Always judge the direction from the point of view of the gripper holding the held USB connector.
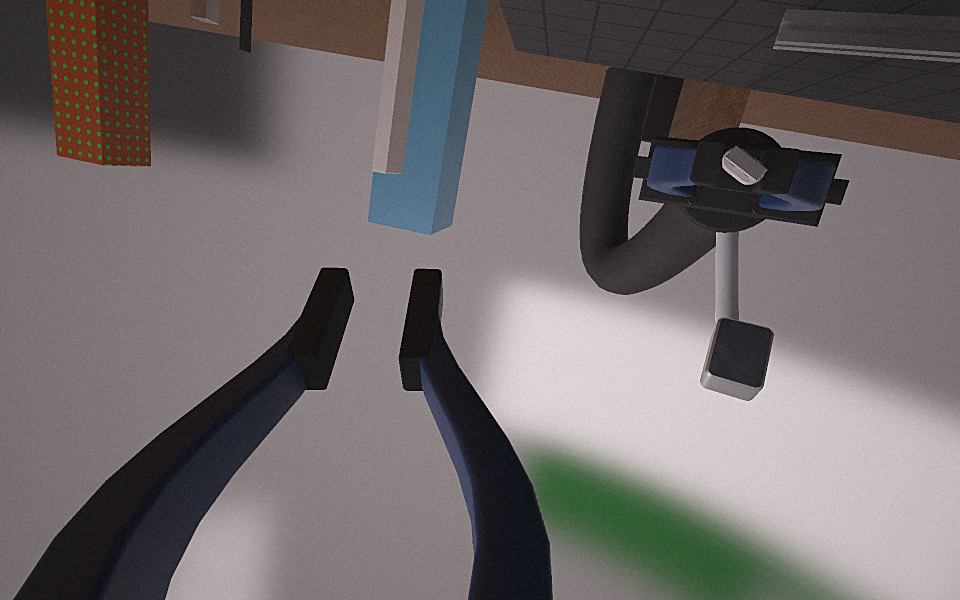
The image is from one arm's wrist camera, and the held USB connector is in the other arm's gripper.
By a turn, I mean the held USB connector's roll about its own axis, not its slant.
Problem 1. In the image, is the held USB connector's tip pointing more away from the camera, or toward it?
toward

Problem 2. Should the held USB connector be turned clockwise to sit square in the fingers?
yes
